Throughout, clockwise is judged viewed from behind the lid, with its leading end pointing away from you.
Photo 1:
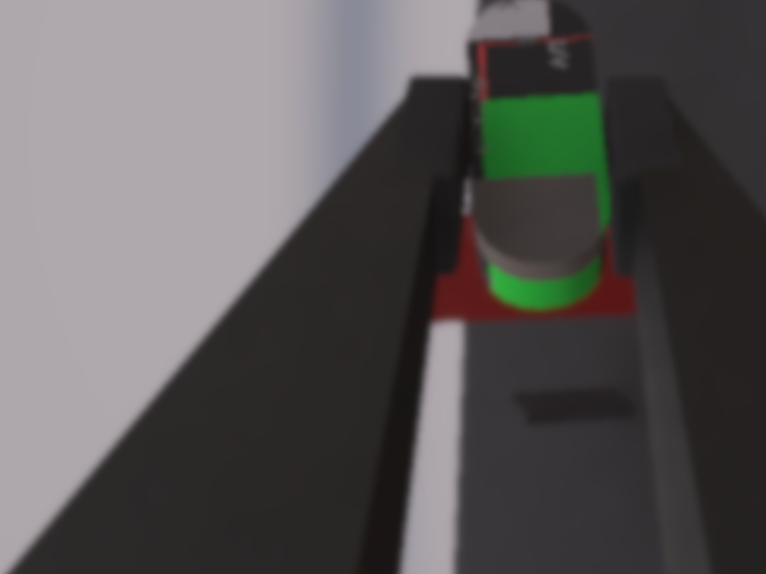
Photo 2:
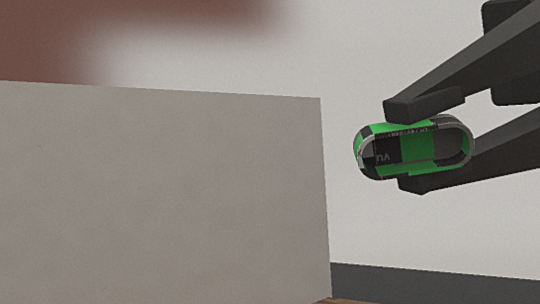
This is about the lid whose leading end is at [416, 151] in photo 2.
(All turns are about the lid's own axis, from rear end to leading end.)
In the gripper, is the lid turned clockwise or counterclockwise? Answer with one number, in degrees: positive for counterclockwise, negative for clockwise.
+4
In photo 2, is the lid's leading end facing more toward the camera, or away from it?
toward
